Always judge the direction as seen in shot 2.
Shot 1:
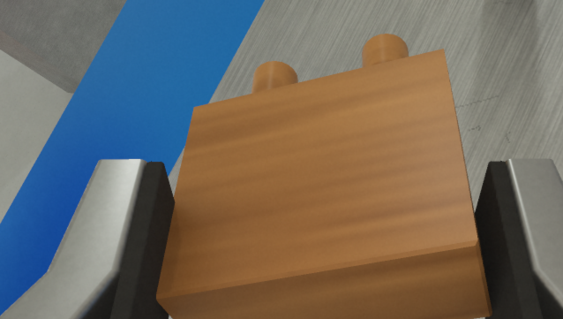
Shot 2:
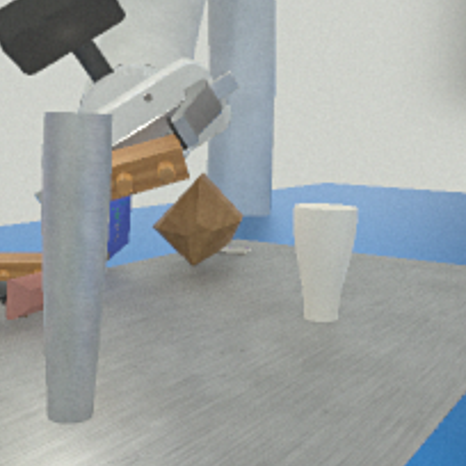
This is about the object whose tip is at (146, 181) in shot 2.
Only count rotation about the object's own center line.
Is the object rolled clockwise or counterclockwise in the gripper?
Clockwise
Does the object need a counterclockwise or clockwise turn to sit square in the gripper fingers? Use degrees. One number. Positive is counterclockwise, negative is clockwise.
17
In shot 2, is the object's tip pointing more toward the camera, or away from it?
Toward
